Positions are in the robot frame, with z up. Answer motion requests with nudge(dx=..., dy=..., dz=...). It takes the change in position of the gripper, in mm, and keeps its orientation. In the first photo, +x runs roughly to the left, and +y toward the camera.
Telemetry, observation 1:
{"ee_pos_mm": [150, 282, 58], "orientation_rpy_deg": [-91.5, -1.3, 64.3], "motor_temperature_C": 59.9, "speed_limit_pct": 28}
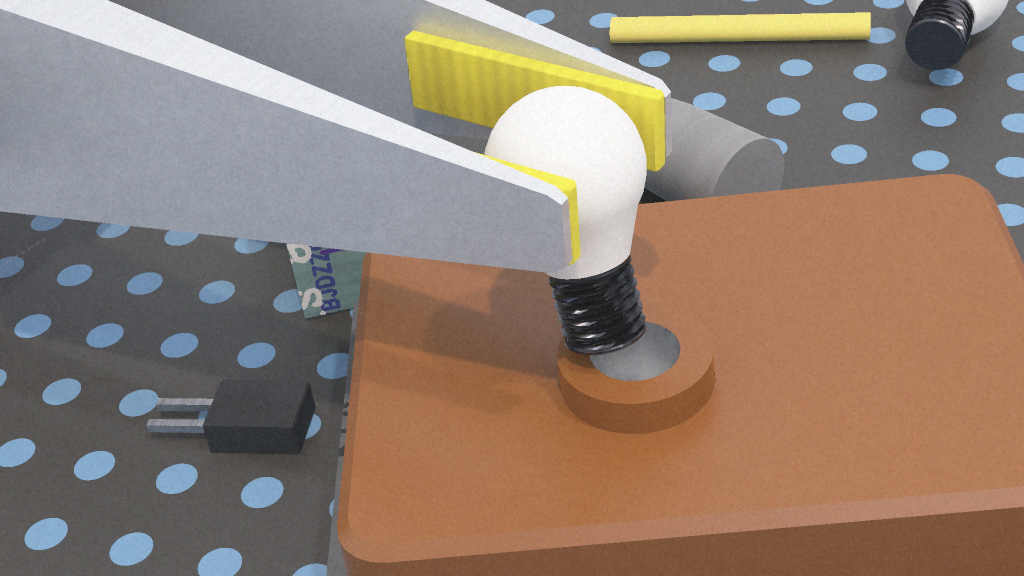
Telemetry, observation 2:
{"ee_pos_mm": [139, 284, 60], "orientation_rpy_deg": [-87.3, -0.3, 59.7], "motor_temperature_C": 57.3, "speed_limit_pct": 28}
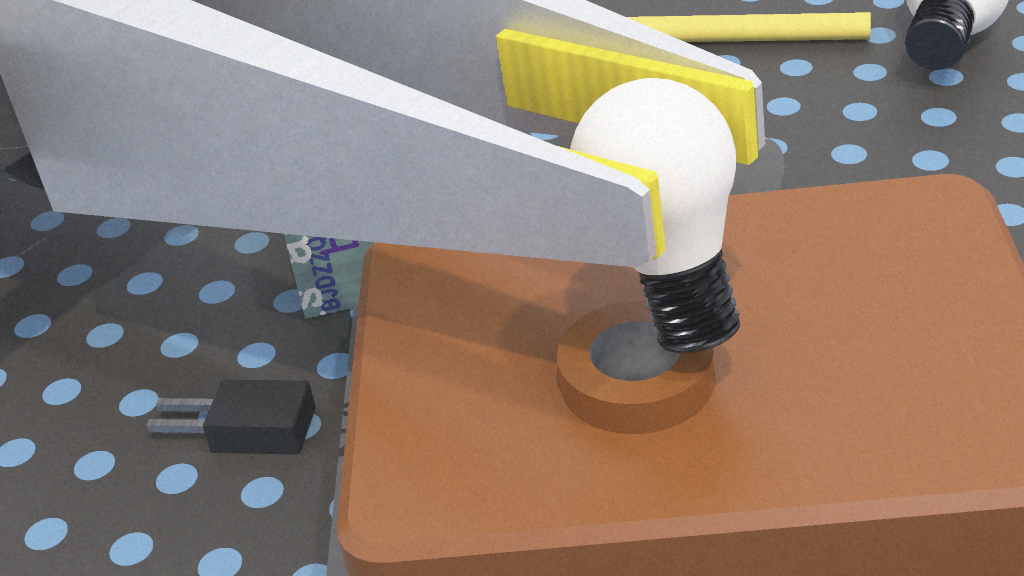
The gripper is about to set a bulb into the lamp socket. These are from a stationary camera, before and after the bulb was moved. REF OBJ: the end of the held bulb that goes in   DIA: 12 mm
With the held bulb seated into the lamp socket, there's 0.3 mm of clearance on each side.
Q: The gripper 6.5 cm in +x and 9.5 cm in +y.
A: nudge(dx=65, dy=95, dz=0)

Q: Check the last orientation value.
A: [-87.3, -0.3, 59.7]

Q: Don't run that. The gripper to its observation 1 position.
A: nudge(dx=11, dy=-2, dz=-2)
